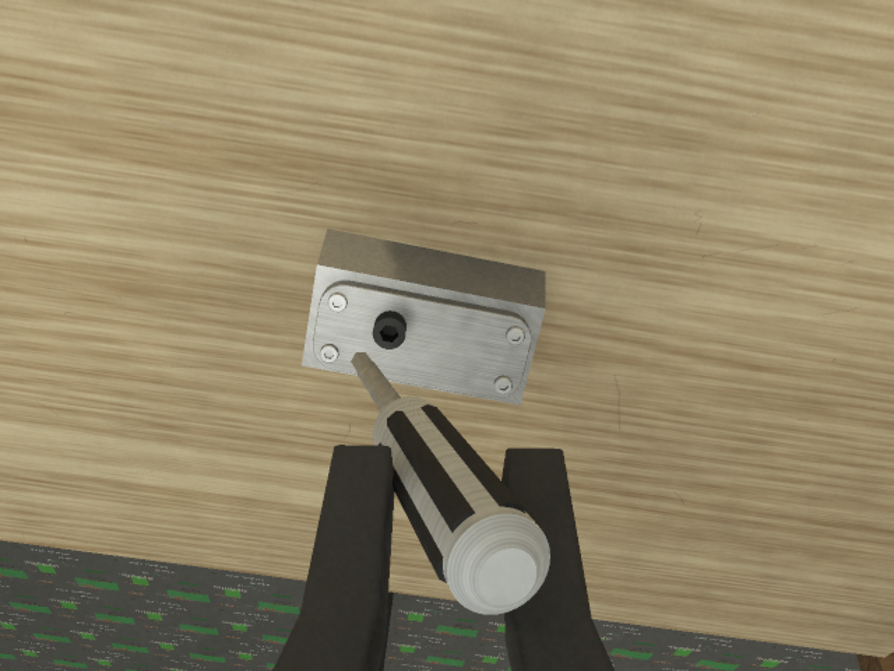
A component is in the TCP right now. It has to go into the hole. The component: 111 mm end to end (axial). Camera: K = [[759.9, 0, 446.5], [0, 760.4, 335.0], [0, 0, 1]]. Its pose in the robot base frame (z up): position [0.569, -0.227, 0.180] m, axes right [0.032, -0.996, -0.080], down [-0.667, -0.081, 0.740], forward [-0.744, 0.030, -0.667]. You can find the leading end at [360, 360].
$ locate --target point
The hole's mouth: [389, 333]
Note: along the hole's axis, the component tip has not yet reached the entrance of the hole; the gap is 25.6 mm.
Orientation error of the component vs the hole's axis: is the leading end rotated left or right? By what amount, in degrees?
12 deg left
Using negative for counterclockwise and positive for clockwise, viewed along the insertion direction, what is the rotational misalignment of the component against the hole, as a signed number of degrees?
-11°
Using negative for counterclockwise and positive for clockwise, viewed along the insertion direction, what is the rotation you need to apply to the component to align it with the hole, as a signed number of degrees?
+11°
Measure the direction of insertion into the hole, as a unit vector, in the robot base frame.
[-0.49, 0.08, -0.87]
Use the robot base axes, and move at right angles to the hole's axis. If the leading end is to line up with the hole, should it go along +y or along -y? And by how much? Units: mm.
6 mm -y
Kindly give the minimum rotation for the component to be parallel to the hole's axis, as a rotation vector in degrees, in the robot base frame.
[-12, -8, 6]
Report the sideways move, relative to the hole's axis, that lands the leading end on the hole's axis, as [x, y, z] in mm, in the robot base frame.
[-1.3, -6.1, 0.2]
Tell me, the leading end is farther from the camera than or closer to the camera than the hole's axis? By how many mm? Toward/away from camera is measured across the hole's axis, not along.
0 mm
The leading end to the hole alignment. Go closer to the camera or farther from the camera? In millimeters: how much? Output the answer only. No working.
0 mm
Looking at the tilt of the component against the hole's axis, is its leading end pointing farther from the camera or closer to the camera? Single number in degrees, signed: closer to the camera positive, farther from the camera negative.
-10
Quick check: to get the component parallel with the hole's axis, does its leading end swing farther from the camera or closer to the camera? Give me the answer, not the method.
Closer
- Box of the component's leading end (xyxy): [351, 351, 369, 369]
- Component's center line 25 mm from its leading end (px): [377, 386]
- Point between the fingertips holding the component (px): [448, 467]
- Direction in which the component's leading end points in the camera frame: [-0.26, -0.20, 0.94]
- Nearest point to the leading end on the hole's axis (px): [384, 366]
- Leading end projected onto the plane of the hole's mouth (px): [368, 328]
